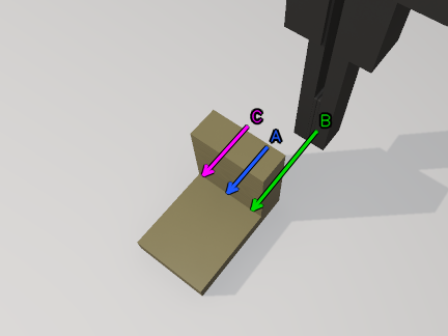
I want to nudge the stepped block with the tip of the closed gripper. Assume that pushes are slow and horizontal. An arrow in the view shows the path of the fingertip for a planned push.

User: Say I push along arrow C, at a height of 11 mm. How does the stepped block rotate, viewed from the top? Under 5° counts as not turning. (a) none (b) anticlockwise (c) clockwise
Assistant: b
